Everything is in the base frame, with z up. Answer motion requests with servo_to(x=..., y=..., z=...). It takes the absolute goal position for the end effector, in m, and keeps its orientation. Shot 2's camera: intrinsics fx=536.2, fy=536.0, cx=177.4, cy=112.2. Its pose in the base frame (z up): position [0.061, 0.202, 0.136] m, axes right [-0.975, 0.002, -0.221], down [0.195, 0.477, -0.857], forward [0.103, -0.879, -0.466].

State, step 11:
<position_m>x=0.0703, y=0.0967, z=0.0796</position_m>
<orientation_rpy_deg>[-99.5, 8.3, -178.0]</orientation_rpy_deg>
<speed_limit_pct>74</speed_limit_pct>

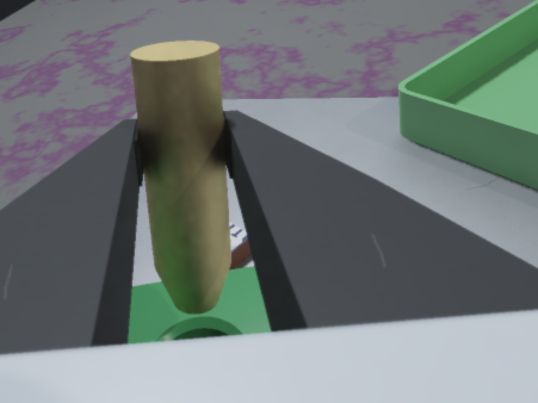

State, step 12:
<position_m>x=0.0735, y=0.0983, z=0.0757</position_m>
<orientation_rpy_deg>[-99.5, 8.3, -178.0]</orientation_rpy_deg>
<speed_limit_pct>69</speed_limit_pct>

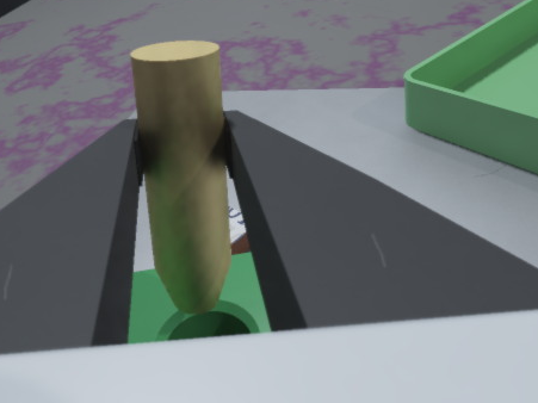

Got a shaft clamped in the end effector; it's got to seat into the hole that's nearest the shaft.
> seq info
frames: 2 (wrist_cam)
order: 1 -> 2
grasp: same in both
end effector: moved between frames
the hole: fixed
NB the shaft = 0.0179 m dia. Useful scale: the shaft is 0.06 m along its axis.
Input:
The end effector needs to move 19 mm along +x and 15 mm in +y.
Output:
servo_to(x=0.0925, y=0.1133, z=0.0757)
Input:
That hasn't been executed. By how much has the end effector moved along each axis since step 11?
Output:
x=0.0032, y=0.0016, z=-0.0039
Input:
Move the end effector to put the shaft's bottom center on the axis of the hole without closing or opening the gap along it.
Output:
servo_to(x=0.0733, y=0.1027, z=0.0757)
